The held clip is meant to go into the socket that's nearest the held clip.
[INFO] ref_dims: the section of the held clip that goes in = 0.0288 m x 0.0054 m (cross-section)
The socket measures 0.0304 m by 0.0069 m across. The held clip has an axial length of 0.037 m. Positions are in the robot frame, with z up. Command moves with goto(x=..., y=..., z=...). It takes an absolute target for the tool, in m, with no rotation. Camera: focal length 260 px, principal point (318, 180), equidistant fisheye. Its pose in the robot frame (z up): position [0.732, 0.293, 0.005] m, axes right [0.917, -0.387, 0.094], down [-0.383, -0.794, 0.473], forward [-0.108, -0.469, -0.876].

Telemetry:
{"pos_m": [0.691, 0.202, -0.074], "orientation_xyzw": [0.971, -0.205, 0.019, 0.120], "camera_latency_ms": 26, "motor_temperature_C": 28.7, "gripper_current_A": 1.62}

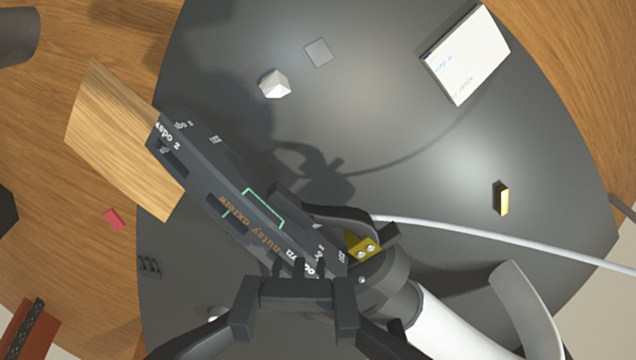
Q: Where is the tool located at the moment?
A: [0.691, 0.202, -0.074]
